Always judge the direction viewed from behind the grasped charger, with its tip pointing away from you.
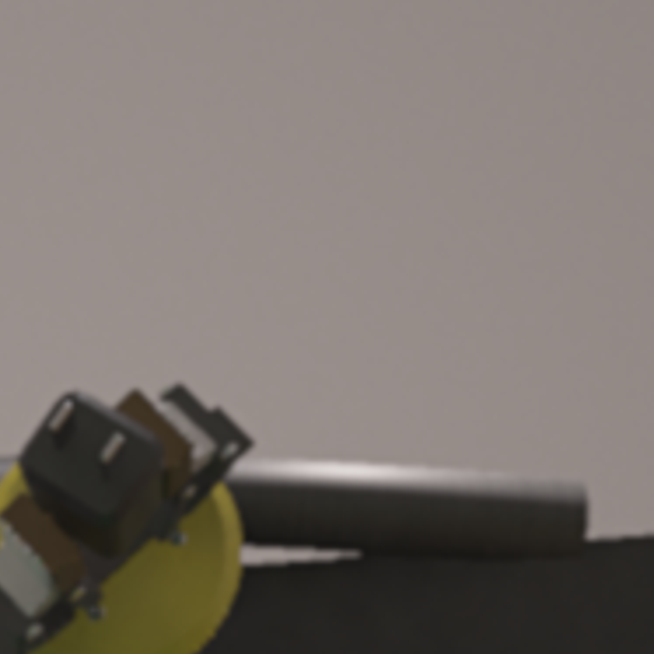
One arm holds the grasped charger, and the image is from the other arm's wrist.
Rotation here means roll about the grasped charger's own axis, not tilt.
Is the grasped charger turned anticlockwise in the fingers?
no
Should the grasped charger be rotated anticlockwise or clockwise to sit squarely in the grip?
anticlockwise
